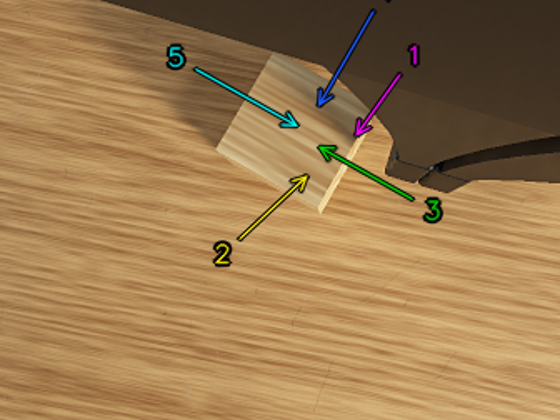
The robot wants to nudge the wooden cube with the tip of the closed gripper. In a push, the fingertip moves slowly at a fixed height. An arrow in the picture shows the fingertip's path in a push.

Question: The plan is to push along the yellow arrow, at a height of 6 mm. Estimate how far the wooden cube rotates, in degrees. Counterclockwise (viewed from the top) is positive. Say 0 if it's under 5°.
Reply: 14
